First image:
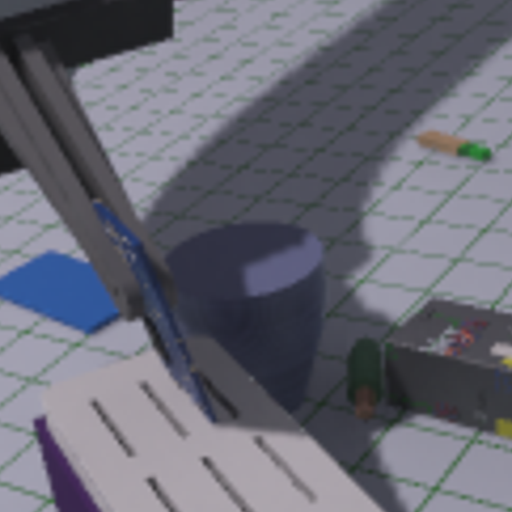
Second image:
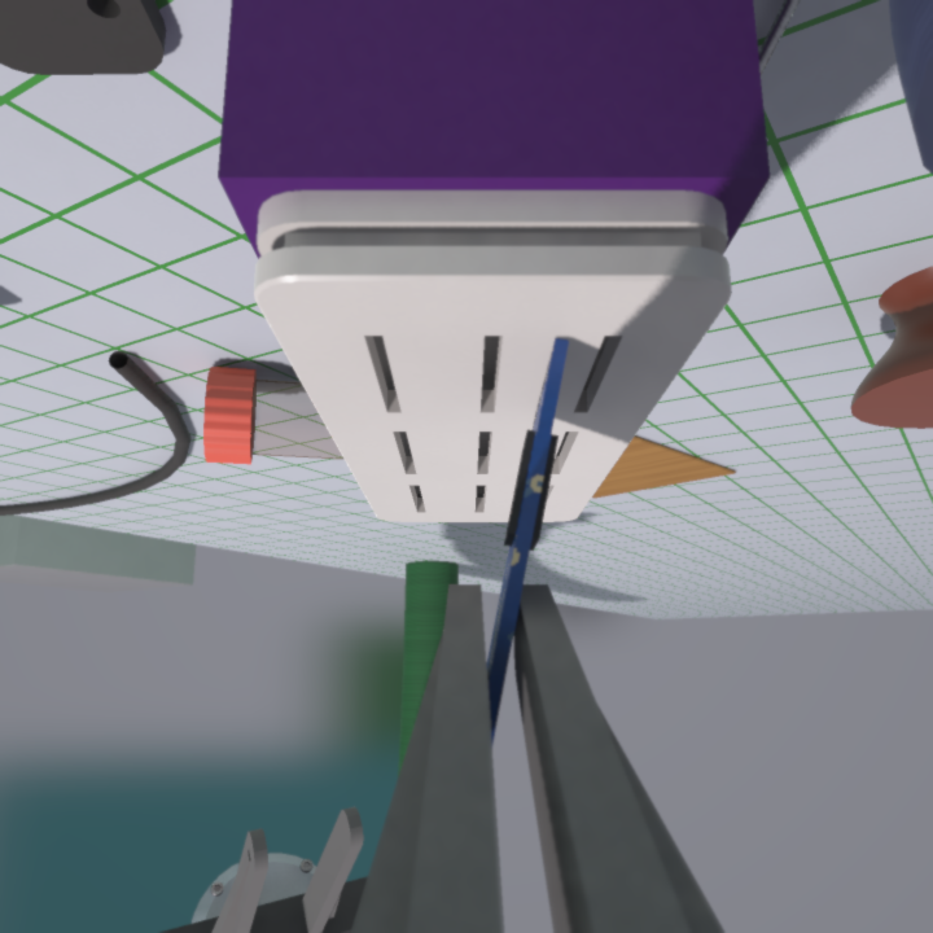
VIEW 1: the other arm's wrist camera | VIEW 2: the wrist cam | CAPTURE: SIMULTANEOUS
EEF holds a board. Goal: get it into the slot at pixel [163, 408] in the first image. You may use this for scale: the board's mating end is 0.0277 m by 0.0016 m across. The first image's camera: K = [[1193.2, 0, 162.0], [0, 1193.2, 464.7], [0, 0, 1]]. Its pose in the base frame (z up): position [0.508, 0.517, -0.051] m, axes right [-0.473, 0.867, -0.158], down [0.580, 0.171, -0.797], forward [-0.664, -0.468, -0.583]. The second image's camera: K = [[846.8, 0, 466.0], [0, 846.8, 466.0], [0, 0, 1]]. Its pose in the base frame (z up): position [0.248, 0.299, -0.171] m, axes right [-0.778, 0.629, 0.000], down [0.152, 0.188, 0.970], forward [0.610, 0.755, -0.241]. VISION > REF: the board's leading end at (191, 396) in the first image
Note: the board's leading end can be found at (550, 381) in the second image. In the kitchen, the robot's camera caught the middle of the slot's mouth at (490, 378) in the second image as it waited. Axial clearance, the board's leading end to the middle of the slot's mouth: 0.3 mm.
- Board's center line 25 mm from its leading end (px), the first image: (156, 315)
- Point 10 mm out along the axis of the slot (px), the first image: (156, 373)
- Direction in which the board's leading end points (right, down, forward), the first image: [0.34, 0.71, 0.61]
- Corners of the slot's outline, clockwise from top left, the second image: (484, 335), (502, 335), (494, 412), (480, 412)
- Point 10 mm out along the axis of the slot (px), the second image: (490, 455)
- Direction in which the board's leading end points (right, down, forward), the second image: [0.20, -0.95, 0.24]
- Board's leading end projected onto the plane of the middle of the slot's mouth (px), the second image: (550, 378)
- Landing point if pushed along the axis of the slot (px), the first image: (191, 397)

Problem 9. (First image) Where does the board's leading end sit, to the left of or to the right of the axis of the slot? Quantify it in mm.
Right, 7.2 mm

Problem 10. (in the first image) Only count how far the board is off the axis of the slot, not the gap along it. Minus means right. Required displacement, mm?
7.2 mm

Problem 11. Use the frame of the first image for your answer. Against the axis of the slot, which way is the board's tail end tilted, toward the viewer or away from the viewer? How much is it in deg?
Toward, 3°

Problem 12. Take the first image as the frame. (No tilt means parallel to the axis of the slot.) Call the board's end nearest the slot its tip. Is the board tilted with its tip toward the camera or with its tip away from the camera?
It's tilted 3° with its tip away from the camera.

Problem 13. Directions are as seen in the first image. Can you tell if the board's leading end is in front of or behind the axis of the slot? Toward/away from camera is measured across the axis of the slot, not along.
Behind

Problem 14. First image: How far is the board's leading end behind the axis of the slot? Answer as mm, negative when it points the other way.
+2.4

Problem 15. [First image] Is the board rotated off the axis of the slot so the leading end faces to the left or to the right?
Right

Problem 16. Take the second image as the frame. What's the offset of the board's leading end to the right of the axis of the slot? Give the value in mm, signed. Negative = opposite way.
+7.6

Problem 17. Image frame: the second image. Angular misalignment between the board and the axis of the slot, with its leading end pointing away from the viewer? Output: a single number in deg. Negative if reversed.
+1

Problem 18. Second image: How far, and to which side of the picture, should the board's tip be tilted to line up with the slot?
12° to the left

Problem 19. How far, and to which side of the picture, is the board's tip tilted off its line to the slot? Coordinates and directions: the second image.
12° to the right
